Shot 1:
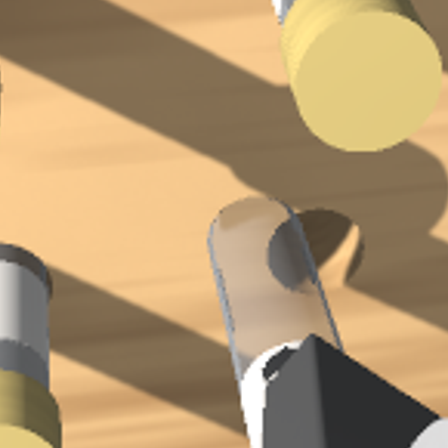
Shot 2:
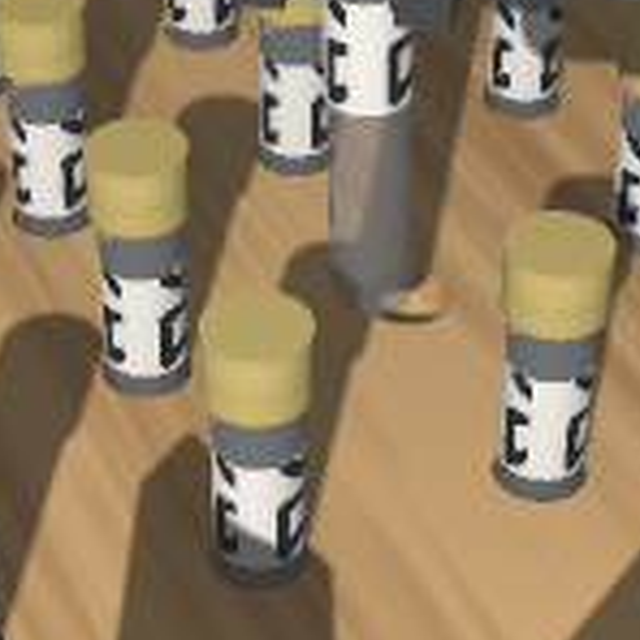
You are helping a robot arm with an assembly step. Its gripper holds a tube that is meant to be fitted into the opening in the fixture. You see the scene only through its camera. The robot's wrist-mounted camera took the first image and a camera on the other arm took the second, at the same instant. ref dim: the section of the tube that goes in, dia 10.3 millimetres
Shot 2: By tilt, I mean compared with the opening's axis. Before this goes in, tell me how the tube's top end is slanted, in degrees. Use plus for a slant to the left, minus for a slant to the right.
+2°
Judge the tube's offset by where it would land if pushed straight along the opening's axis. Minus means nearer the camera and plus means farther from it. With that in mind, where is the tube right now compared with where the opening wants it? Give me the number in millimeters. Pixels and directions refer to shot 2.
-11.1 mm
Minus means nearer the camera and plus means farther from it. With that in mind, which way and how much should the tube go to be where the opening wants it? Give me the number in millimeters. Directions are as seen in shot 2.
+11.1 mm
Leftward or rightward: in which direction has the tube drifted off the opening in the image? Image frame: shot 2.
Leftward
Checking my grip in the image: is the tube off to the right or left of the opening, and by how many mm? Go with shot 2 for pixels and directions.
Left, 4.3 mm
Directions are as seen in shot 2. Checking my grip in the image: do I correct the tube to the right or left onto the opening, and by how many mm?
Right, 4.3 mm
